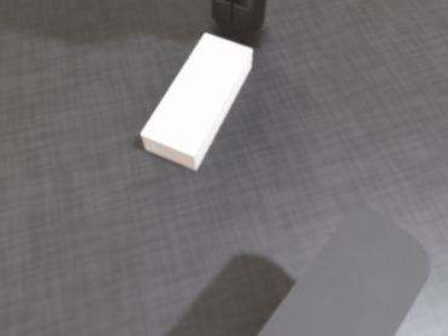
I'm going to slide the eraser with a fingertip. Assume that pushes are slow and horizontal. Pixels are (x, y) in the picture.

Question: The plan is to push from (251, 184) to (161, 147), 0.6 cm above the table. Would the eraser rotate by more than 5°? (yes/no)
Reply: yes
